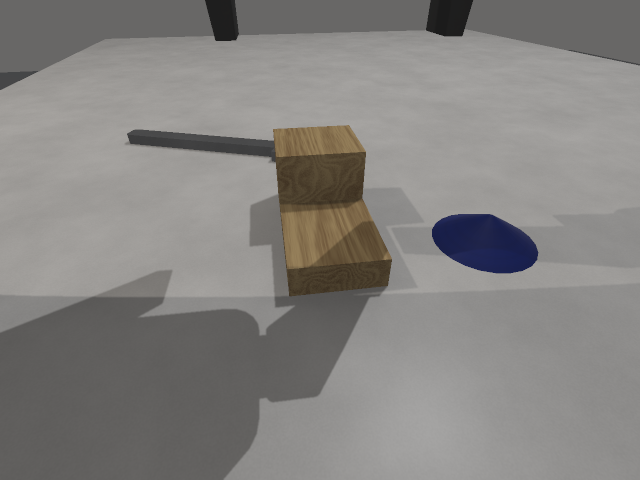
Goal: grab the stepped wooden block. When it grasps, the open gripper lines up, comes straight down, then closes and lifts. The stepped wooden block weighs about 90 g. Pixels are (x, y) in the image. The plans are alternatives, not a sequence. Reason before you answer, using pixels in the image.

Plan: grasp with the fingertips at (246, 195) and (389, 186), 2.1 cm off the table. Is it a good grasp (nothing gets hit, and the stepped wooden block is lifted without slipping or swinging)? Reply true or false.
Way in: clear.
The fingers overlap it by 2.5 cm from their tips.
Width at the pads: 4.8 cm
Once gripped, the pads press on it head-on.
Weight: about 90 g
Center of mass: (320, 194), 0.1 cm horizontally from the middle of where it's gripped
The pads can hold that.
Answer: true

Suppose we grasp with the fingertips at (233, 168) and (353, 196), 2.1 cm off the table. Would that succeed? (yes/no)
Way in: a finger hits the stepped wooden block at (363, 148).
Answer: no

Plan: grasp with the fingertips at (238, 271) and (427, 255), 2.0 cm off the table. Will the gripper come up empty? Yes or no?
Way in: clear.
Between the pads: nothing. They close 0.3 cm short of it.
Answer: Yes

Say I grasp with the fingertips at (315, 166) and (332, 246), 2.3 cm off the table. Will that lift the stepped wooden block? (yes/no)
Way in: a finger hits the stepped wooden block at (297, 128).
Answer: no
